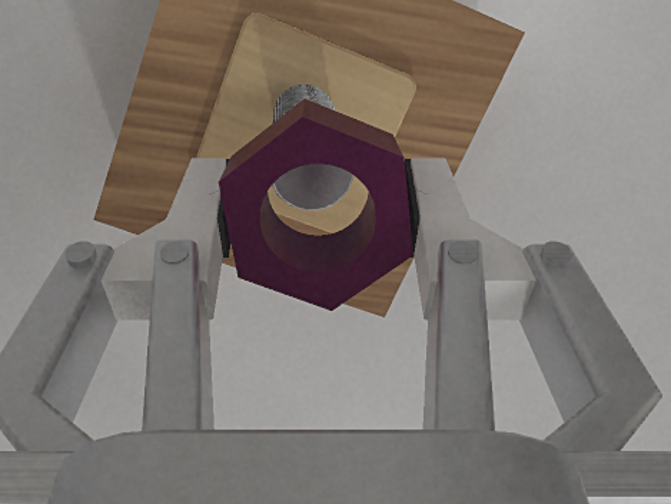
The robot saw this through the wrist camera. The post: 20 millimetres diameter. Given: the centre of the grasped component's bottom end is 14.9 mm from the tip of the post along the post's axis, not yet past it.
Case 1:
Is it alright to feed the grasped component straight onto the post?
Not yet. Tilt the grasped component's tail end 3 deg to the right, pivoting on its leading end. Shift the grasped component 0.6 mm to the left and 0.8 mm further from the camera. Then slide it straight on.
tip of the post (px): (312, 171)
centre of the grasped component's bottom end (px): (318, 188)
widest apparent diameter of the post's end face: 80 px
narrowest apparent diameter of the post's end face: 76 px
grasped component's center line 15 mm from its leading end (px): (318, 215)
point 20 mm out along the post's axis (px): (316, 201)
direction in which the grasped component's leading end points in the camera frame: [0.00, -0.34, 0.94]
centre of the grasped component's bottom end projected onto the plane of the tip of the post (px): (314, 167)
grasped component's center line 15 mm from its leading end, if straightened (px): (322, 215)
